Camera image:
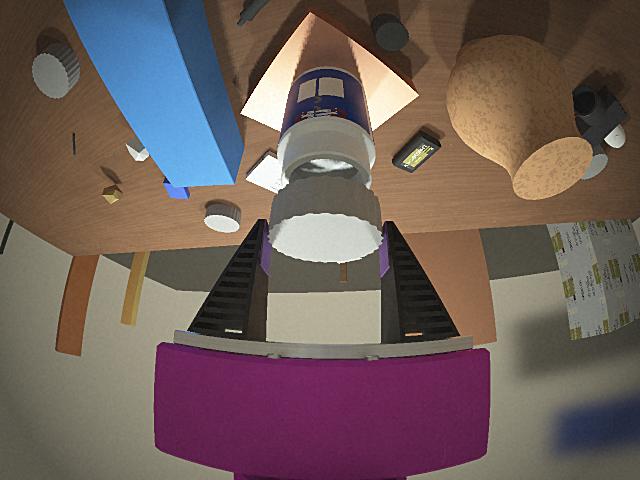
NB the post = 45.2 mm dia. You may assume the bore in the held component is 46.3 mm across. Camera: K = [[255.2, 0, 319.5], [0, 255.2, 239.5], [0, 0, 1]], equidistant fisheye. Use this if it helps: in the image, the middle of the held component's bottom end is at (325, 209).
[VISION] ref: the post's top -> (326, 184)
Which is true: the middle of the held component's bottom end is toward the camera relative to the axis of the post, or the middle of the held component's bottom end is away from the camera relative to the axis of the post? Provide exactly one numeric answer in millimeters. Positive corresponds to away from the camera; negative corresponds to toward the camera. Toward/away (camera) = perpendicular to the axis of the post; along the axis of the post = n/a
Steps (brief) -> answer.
Leading end at (325, 209), post at (326, 184)
Gap along the axis ≈ 13.2 mm
Pushed straight on, it lands at (326, 187)
Its miss has a component of 3.0 px away from the camera
Scale that way ≈ 1.2 px/mm
Offset = 3.0 / 1.2 = 2.5 mm
So: +2.5
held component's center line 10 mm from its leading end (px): (325, 228)
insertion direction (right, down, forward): [0.02, -0.91, 0.42]
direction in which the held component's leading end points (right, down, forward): [0.03, -0.91, 0.42]
